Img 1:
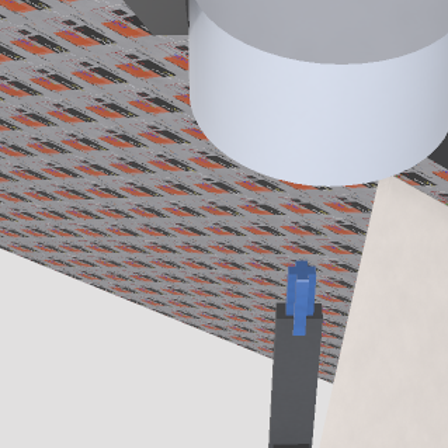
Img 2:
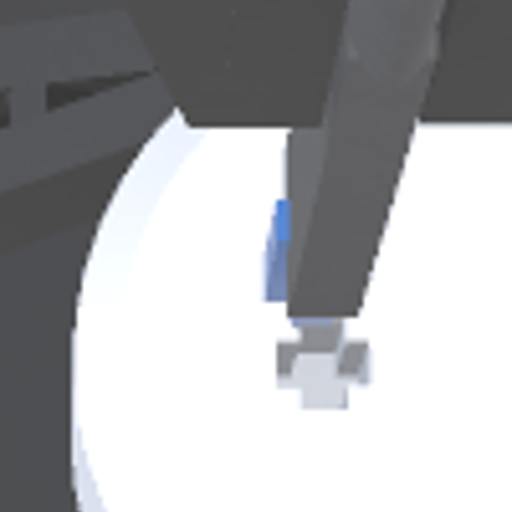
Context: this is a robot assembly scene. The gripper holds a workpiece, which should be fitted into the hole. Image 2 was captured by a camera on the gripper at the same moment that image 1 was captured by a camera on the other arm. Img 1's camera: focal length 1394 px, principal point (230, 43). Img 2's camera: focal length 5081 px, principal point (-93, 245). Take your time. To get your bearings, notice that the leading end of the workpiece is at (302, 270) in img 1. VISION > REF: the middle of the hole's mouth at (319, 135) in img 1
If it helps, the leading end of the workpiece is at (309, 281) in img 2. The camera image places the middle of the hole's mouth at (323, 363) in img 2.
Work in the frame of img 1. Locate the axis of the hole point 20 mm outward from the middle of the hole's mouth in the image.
(311, 247)

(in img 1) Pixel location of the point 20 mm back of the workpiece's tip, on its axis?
(295, 366)

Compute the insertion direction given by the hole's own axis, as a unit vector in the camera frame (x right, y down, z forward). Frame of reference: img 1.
[0.02, -0.78, -0.62]

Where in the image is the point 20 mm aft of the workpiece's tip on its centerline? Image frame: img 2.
(339, 163)

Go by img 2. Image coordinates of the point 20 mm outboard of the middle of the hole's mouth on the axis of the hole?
(351, 265)

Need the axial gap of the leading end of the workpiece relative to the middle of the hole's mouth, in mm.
22.4

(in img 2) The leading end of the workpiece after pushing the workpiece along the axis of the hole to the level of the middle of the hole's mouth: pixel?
(282, 390)

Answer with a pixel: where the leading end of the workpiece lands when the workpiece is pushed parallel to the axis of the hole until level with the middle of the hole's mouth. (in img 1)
(310, 145)

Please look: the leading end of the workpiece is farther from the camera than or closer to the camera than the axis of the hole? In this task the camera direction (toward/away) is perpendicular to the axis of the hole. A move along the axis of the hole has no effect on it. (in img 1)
closer

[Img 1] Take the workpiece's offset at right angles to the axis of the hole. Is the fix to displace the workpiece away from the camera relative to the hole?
Yes

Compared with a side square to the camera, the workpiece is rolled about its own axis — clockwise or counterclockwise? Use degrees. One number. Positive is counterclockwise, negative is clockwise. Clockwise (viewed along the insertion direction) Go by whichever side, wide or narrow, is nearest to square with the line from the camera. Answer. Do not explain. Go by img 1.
-6

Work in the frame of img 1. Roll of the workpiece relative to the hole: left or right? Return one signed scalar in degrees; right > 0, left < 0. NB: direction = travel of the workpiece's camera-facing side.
0

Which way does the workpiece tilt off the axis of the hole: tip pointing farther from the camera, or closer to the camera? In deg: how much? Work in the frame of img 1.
0 deg

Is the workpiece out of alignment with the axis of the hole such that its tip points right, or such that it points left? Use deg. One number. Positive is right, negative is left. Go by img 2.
0
